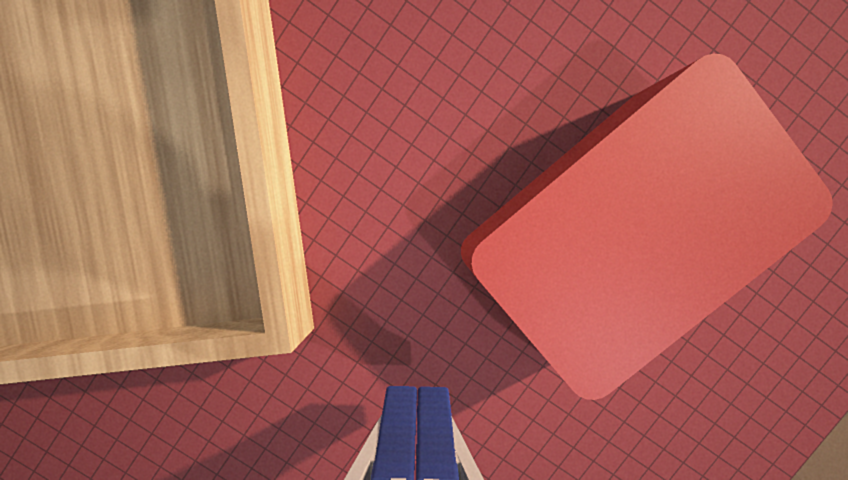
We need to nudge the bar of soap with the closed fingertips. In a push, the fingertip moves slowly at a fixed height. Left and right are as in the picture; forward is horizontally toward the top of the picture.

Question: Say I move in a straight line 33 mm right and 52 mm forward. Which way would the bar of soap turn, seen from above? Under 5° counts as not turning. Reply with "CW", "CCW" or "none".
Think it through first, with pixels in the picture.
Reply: The push goes from (417, 398) to (526, 231).
In the picture, it goes mostly up.
The center of mass is at (622, 231). Projected to the push's height, it's at (628, 231).
The push's line passes left of the center of mass.
Pushing up, left of the center of mass, turns it clockwise.
Answer: CW

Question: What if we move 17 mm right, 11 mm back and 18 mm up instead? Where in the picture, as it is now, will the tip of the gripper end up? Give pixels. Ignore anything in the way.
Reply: (482, 478)

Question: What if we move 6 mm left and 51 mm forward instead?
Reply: (396, 234)
